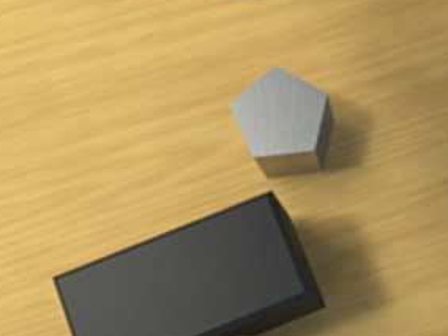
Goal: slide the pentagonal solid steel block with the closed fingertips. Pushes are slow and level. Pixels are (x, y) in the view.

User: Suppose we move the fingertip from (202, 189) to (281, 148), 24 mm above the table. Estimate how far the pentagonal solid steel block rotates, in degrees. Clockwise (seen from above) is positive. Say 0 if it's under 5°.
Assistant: -17
